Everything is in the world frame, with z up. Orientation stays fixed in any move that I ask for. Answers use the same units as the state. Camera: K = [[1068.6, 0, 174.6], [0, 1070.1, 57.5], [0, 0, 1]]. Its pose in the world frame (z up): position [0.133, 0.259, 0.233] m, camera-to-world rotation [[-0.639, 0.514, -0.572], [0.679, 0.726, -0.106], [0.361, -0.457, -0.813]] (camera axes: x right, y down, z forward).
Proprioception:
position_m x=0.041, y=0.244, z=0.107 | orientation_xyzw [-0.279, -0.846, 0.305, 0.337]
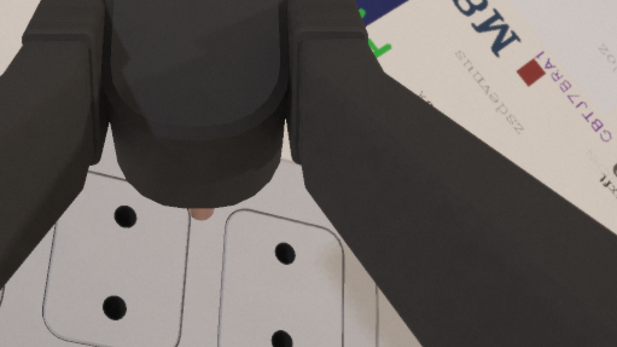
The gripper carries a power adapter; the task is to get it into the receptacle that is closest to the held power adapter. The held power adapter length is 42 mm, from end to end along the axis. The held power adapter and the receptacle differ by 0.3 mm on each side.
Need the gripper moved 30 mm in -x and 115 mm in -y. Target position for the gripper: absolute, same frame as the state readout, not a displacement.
x=0.011, y=0.129, z=0.107
